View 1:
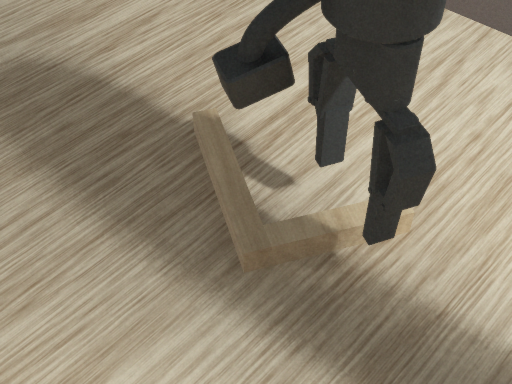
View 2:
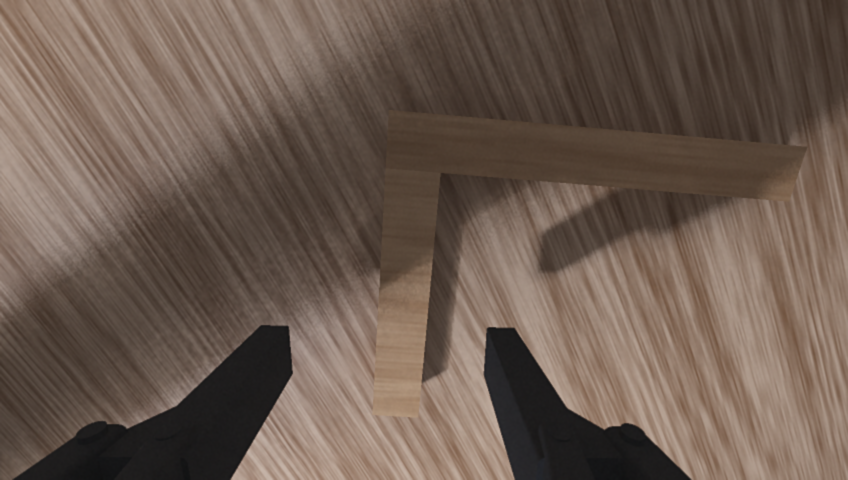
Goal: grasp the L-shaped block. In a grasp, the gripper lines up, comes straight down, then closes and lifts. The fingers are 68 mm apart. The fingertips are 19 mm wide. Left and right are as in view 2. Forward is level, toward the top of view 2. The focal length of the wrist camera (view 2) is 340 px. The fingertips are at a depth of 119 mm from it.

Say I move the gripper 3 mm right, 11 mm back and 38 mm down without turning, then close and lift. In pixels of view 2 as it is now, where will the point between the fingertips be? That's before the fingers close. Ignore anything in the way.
(402, 327)

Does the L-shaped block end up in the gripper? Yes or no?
Yes
